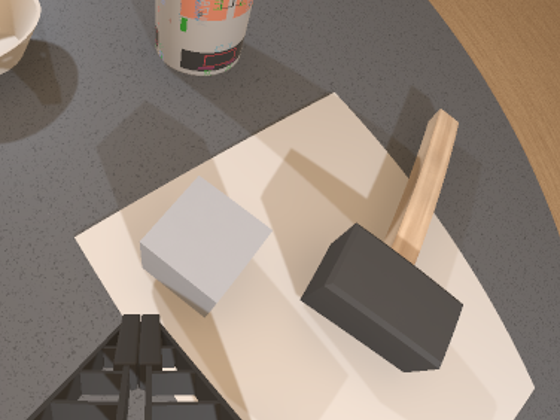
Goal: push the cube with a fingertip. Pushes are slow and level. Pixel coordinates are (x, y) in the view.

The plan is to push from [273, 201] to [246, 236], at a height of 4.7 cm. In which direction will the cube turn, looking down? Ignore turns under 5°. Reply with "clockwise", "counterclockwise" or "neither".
clockwise
